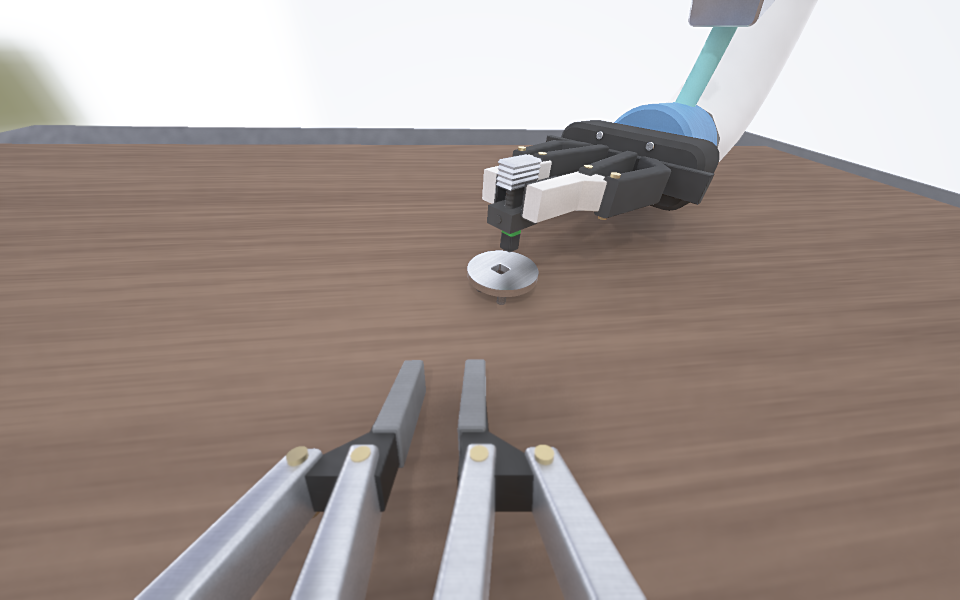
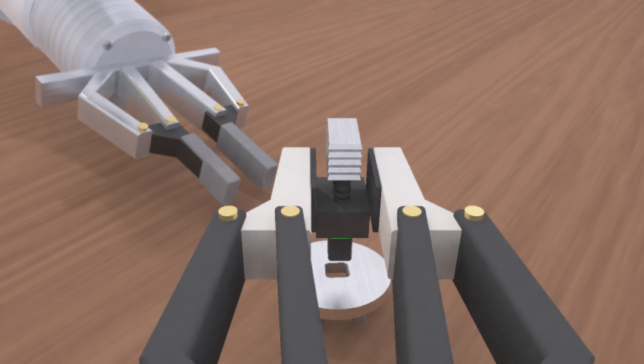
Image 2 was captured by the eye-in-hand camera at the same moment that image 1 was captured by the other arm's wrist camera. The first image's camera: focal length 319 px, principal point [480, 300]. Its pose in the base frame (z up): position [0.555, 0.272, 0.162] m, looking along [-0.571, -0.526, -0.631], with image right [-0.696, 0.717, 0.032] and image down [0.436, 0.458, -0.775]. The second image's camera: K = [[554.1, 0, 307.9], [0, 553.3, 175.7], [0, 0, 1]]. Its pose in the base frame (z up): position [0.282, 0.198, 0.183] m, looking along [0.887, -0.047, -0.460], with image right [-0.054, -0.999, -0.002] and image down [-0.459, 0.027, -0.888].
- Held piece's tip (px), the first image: [509, 248]
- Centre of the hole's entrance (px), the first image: [500, 268]
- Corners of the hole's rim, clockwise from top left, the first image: [490, 268], [499, 263], [511, 268], [501, 274]
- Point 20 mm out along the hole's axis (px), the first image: [503, 236]
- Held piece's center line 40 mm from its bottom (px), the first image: [518, 171]
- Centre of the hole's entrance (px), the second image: [336, 269]
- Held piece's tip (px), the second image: [339, 254]
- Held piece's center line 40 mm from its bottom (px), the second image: [342, 147]
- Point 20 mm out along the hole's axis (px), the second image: [338, 221]
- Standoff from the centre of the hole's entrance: 10.8 mm
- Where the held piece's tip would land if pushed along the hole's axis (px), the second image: [338, 280]
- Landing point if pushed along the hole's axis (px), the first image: [507, 264]

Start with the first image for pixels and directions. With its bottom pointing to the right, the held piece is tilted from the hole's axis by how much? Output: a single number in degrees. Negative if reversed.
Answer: -1

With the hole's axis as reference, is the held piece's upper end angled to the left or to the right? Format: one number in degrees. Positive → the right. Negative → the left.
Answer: 1

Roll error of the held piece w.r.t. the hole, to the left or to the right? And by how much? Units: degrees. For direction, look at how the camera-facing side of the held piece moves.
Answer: Left, 3°

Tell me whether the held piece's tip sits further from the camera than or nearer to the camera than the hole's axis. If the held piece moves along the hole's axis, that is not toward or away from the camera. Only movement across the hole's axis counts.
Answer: Further

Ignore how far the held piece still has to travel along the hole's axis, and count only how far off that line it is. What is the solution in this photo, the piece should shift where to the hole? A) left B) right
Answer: A
